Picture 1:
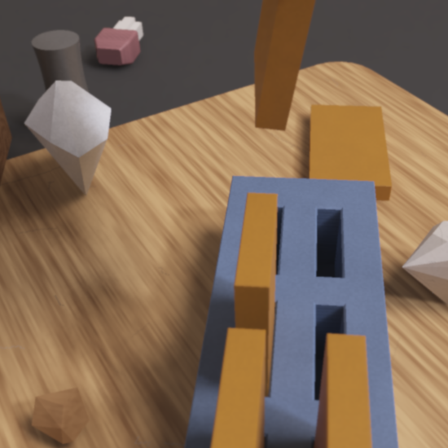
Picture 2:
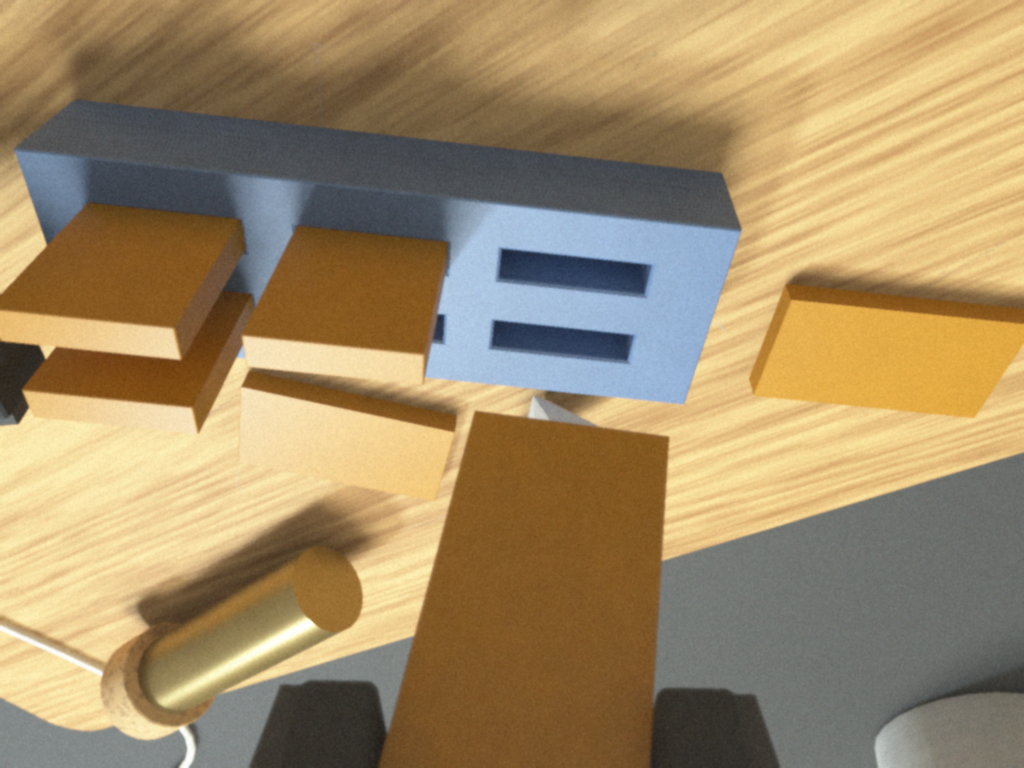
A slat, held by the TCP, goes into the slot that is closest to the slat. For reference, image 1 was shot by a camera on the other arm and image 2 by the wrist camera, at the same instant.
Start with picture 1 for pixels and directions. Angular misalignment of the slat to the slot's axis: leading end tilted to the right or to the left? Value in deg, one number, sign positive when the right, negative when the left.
-8.9

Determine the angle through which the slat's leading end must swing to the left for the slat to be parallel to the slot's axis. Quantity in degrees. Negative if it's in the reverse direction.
-8.9

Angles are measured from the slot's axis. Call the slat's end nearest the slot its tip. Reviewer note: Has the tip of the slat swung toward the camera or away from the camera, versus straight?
The tip has swung 7.3° away from the camera.

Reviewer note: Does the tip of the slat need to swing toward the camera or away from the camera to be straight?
The tip needs to swing 7.3° toward the camera.

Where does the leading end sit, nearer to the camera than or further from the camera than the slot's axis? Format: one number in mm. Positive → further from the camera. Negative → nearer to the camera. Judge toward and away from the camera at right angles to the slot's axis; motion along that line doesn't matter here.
-1

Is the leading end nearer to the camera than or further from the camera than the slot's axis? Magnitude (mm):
Nearer, 1 mm

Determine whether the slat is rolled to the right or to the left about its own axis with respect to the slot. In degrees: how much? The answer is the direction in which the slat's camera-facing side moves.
Right, 5.4 degrees
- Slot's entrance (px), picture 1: (268, 237)
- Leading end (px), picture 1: (268, 89)
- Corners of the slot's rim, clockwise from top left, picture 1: (259, 204), (282, 205), (277, 273), (251, 272)
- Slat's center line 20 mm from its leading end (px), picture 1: (284, 7)
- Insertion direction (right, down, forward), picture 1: [0.01, 0.71, 0.70]
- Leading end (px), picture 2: (569, 435)
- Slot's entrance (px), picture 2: (574, 273)
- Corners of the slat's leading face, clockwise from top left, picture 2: (474, 409), (669, 435), (663, 461), (476, 435)
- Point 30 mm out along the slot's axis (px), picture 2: (577, 371)
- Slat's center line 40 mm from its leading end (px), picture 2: (525, 703)
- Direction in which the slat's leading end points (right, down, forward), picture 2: [0.18, -0.75, 0.64]
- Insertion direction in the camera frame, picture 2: [0.05, -0.65, 0.76]
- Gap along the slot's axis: 45 mm
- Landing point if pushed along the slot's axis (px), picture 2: (567, 271)
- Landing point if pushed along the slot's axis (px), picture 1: (266, 240)
